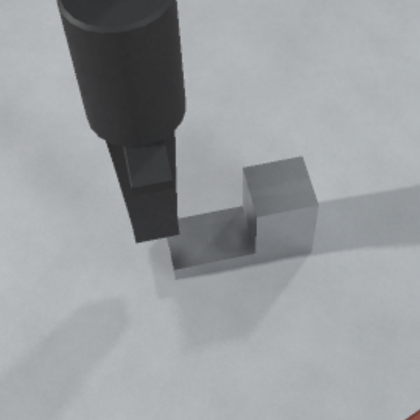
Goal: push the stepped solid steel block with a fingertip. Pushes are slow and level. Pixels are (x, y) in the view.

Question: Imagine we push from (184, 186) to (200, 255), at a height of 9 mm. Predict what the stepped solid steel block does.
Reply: It slides, and turns counterclockwise by about 40° (seen from above).

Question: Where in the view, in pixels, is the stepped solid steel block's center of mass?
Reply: (260, 219)
